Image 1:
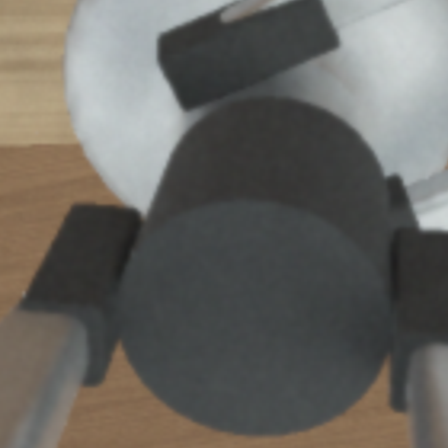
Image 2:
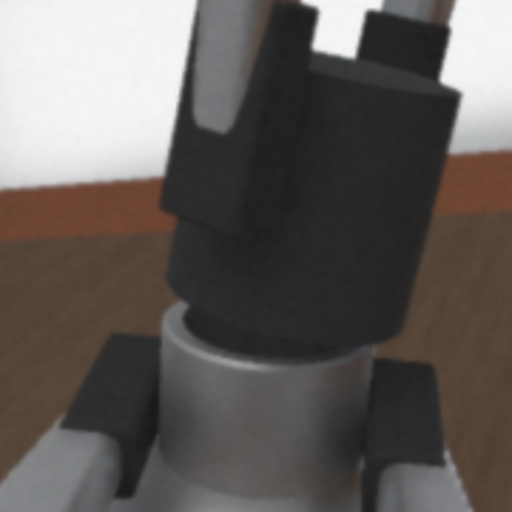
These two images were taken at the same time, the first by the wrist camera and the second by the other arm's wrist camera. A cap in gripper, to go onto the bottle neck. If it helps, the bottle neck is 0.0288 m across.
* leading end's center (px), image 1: (274, 202)
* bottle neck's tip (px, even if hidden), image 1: (275, 199)
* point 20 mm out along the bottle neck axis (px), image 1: (279, 281)
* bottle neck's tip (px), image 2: (269, 321)
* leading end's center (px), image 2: (285, 298)
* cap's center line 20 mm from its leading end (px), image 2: (317, 153)
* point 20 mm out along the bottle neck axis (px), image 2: (280, 178)
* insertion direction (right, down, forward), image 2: [-0.08, 0.95, 0.30]
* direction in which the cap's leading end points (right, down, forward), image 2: [-0.21, 0.94, 0.25]
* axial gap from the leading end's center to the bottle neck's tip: 3.8 mm
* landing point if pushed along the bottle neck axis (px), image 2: (283, 324)
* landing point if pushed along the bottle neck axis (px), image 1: (273, 188)
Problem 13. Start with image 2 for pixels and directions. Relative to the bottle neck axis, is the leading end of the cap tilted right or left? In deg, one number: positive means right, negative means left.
-8
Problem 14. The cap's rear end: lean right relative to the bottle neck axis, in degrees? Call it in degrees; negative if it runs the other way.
+8
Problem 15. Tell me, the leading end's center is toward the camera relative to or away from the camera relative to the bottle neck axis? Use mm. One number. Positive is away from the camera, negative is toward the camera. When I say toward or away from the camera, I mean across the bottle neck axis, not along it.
-0.6
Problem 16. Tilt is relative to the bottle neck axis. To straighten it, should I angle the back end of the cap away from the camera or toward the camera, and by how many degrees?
Toward the camera, 3 degrees
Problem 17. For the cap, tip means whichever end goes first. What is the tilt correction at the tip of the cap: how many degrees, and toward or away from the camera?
3° away from the camera
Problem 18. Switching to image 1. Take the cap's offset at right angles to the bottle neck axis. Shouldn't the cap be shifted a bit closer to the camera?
No
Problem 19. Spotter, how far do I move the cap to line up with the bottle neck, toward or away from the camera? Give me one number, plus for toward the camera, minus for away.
-2.0 mm
